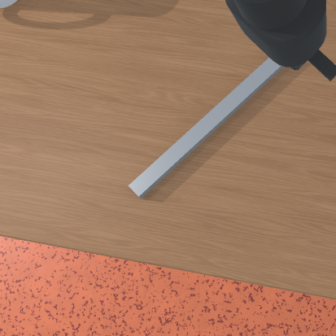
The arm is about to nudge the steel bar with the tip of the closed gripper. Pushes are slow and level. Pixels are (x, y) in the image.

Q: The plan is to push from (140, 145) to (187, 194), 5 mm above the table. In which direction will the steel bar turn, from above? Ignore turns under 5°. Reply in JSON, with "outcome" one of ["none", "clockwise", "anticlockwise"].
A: {"outcome": "anticlockwise"}
